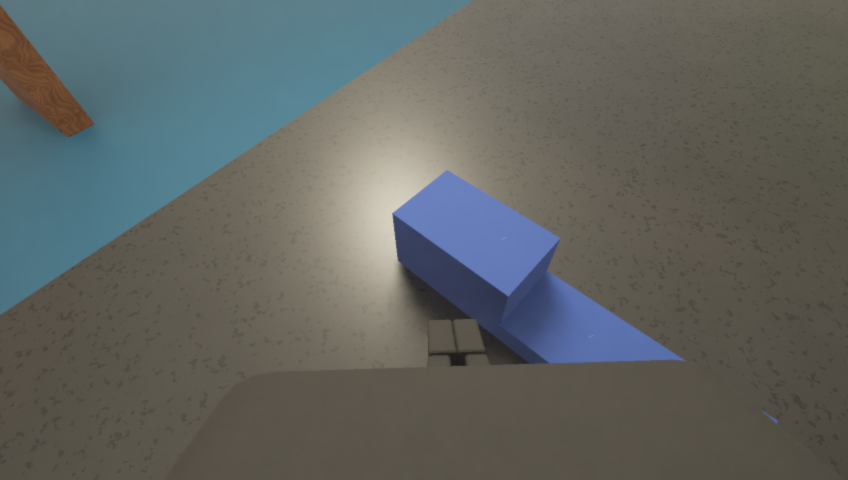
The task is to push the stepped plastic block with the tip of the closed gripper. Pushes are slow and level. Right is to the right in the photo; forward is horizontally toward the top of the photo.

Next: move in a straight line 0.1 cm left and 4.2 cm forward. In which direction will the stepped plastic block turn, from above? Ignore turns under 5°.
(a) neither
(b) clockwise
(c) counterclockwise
b
